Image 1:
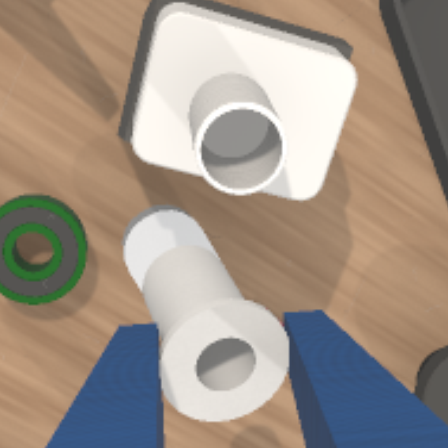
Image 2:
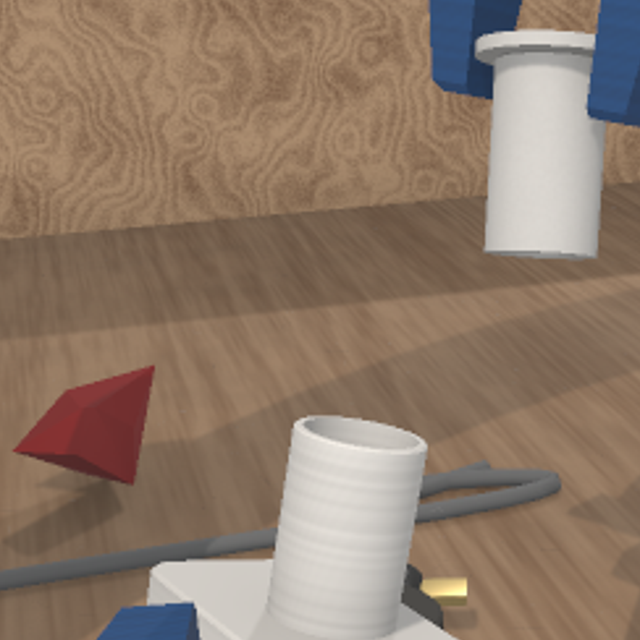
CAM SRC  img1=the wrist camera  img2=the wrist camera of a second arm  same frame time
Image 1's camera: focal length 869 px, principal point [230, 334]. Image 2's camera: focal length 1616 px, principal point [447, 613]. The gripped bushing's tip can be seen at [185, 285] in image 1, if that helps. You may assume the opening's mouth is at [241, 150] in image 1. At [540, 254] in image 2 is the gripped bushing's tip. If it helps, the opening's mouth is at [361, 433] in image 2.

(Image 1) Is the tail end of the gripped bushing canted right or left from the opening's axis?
right
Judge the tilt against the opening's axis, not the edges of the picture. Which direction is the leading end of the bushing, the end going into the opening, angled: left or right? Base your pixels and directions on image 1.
left
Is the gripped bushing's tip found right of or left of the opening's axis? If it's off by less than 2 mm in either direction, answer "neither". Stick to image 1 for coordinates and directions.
left
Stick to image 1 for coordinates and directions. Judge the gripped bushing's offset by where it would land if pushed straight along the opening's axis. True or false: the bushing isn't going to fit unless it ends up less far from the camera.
True
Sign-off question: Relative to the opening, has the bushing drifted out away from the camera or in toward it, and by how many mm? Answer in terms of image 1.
Out away from the camera, 15.3 mm
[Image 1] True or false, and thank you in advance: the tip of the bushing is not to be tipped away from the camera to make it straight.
False
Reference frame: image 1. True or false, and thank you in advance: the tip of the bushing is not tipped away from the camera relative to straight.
True
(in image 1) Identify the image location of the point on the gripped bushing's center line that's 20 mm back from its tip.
[210, 334]
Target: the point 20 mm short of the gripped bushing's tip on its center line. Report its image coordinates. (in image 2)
[548, 119]
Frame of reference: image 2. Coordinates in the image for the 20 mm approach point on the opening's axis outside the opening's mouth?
[382, 305]
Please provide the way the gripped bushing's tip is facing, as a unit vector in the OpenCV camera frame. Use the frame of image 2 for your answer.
[-0.05, 0.99, 0.16]
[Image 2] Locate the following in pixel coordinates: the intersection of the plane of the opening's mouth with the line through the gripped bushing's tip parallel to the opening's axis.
[502, 451]
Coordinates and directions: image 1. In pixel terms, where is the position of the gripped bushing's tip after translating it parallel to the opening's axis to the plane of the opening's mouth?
[180, 228]
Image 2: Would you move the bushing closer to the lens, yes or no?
Yes
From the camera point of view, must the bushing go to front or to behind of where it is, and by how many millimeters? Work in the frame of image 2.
To front, 5.1 mm
